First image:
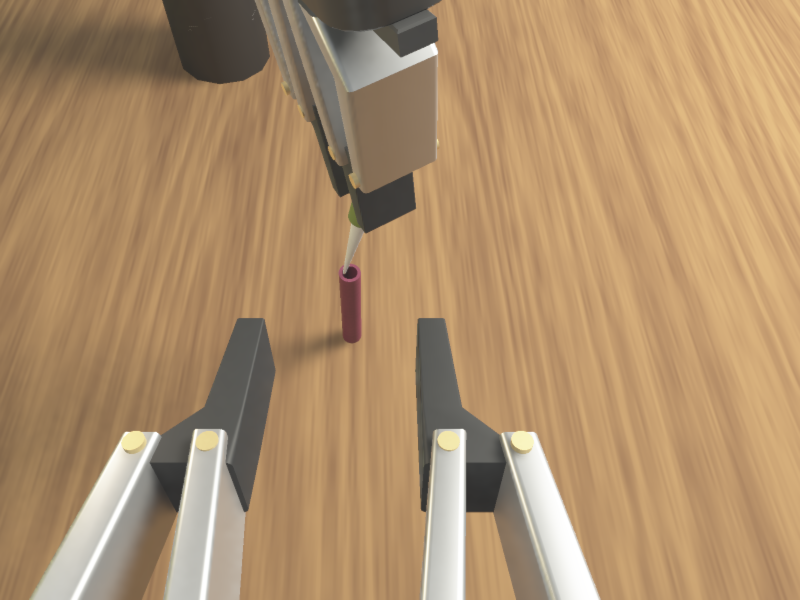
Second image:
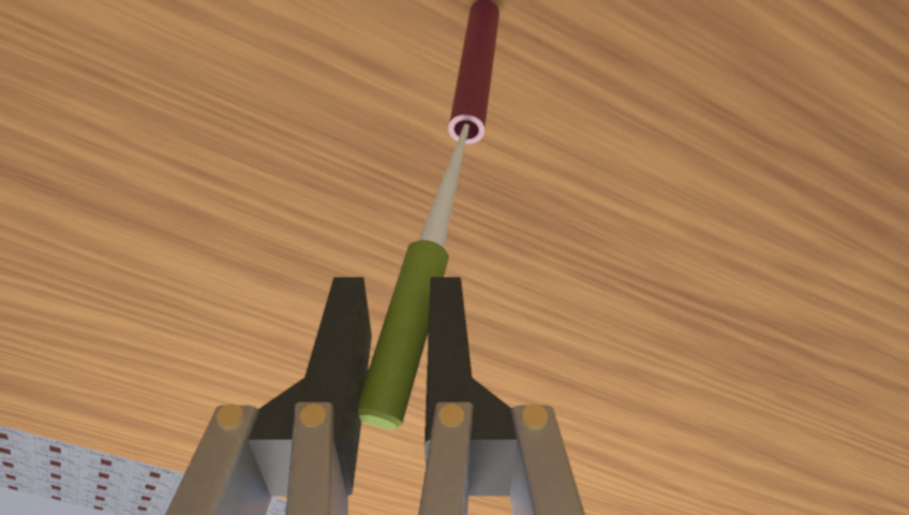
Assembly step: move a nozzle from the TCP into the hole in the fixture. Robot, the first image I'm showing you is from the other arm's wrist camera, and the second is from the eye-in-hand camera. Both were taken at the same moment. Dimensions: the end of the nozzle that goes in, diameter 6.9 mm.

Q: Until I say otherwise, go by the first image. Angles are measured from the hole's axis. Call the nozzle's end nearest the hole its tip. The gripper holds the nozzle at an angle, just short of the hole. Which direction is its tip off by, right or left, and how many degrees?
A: Left, 11 degrees
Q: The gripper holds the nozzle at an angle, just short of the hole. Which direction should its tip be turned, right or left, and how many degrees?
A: Right, 11 degrees
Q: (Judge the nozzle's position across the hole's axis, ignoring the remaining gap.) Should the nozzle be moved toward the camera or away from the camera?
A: away from the camera
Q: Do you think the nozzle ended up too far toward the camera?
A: Yes
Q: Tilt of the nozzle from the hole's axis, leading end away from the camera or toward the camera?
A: Away
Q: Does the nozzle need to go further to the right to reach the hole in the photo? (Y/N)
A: Y
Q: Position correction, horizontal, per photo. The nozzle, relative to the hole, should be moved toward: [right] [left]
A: Right
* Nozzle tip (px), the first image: (344,272)
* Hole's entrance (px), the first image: (349,272)
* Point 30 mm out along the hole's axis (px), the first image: (348,232)
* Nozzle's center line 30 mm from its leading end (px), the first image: (355,235)
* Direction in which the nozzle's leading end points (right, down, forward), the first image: [-0.23, 0.48, 0.84]
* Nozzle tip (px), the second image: (466,125)
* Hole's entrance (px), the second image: (466,129)
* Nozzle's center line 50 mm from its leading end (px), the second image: (420,280)
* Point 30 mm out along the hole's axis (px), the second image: (454,206)
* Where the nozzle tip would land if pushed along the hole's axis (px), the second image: (467,122)
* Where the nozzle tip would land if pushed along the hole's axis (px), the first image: (344,274)
